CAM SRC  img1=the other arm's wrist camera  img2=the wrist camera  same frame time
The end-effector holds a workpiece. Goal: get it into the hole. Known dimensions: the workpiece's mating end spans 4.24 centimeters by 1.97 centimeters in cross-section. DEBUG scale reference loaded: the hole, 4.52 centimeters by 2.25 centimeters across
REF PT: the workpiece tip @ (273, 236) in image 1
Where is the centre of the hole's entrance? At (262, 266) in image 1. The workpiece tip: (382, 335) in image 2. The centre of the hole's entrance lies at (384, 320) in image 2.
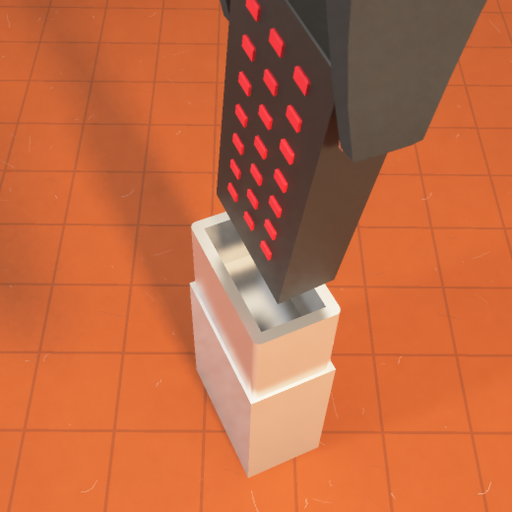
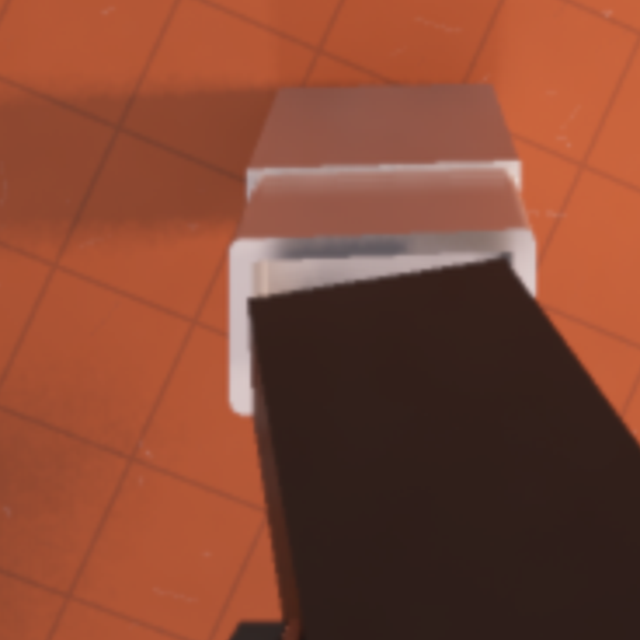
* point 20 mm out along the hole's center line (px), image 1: (264, 226)
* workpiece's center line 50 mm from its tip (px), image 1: (295, 141)
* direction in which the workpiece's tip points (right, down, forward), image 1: [-0.07, 0.45, 0.89]
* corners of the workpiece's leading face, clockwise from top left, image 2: (246, 297), (504, 255), (508, 370), (252, 419)
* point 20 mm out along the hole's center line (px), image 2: (383, 376)
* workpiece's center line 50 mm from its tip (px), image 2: (456, 521)
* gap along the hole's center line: 13.2 mm
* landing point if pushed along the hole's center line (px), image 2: (382, 300)
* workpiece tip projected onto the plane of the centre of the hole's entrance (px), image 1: (272, 261)

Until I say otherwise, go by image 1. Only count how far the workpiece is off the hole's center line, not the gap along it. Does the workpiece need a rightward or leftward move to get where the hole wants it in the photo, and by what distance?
Leftward, 3.0 mm

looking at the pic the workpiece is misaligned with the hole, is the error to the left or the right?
to the right

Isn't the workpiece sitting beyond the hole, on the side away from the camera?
Yes

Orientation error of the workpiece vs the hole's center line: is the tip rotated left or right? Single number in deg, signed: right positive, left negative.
-4.2

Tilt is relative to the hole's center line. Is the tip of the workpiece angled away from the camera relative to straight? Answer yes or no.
yes

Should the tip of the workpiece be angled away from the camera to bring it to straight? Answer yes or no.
no

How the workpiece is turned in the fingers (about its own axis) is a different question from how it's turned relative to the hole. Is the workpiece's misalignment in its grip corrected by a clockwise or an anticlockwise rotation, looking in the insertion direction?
Clockwise

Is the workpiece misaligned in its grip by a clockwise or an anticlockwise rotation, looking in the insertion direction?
Anticlockwise

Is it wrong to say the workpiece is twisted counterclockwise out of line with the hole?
No

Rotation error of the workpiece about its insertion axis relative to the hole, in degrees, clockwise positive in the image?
-2.4

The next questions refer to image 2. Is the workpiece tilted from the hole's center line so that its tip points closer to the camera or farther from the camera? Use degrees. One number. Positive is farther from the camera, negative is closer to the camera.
-1.0

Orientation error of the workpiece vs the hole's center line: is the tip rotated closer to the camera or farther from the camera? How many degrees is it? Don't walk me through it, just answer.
closer, 1.0 degrees
